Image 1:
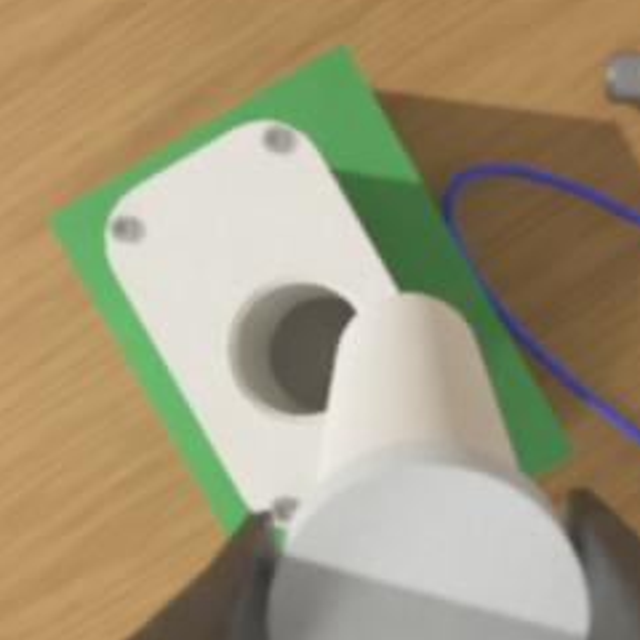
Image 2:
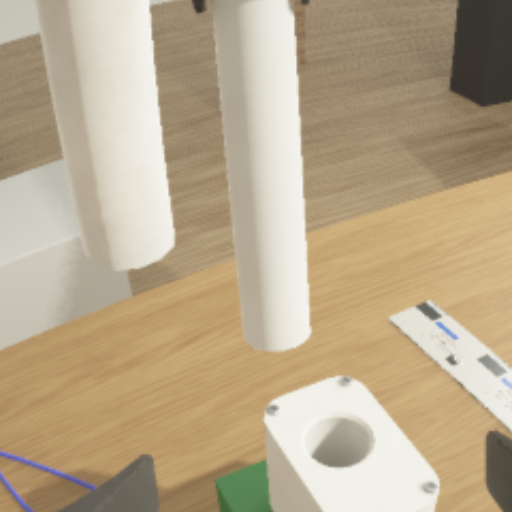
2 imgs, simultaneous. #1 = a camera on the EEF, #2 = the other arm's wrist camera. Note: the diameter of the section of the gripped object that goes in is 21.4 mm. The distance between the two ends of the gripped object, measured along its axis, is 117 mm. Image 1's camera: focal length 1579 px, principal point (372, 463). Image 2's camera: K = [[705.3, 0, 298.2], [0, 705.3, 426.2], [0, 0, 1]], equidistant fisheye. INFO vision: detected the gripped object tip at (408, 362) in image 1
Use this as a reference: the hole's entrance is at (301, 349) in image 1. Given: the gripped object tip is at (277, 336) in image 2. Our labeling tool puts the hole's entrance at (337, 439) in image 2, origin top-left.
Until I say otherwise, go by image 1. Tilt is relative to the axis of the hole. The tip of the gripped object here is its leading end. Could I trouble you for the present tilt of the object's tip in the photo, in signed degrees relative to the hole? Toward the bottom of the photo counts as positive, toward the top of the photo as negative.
-11°
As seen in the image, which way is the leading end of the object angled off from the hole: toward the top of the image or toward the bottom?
top
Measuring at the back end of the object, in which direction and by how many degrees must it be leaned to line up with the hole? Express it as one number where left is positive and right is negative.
+3°
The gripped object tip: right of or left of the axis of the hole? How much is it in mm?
Right, 20.9 mm
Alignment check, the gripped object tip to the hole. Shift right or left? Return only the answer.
Left
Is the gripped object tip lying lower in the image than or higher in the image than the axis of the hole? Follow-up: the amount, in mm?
Lower, 3.1 mm
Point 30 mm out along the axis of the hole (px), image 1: (283, 345)
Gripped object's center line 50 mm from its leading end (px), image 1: (413, 436)
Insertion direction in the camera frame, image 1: [0.05, -0.05, 1.00]
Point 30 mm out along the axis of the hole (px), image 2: (340, 381)
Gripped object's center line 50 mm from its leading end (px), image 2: (265, 188)
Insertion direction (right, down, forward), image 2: [0.01, 0.66, 0.75]
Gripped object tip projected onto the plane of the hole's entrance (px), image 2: (281, 431)
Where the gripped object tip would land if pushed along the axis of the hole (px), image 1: (416, 366)
